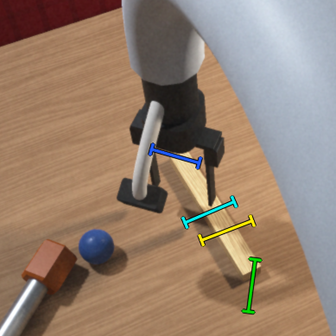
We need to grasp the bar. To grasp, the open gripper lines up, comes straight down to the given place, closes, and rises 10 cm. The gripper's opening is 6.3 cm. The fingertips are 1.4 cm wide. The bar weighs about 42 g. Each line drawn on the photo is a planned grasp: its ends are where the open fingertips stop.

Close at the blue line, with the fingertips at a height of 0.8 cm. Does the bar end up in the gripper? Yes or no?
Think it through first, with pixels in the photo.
Open fingertips: [151, 149] and [199, 162]
Way in: clear.
The fingers overlap it by 0.9 cm from their tips.
They meet a corner or a slope.
That's too steep for friction to hold.
Answer: No
